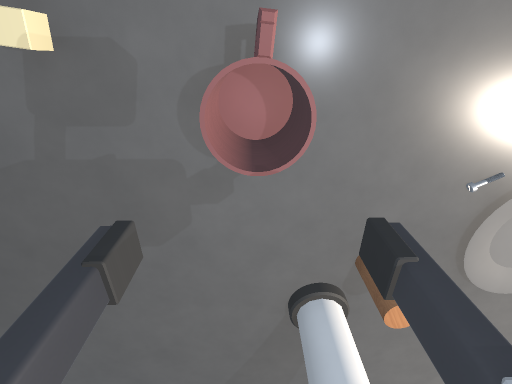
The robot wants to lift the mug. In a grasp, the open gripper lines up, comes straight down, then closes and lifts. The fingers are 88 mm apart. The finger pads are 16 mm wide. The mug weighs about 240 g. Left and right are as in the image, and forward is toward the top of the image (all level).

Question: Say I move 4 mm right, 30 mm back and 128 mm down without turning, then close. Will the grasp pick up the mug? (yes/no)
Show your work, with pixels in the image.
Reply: Open fingertips: (206, 176) and (305, 175)
Their height above the table: 66 mm
Way in: clear.
Between the pads: nothing. They close 4 mm to the side of it.
Answer: no

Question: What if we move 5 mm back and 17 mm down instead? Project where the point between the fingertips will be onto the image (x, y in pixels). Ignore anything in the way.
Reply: (251, 224)

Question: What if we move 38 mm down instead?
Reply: (251, 193)

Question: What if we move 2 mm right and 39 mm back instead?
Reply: (257, 305)

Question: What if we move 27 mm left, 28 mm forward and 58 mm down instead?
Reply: (200, 131)

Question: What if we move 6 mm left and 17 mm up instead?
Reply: (234, 269)

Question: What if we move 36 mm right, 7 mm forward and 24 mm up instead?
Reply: (370, 267)

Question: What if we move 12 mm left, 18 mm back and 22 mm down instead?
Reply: (227, 241)

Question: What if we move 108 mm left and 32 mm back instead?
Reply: (7, 299)
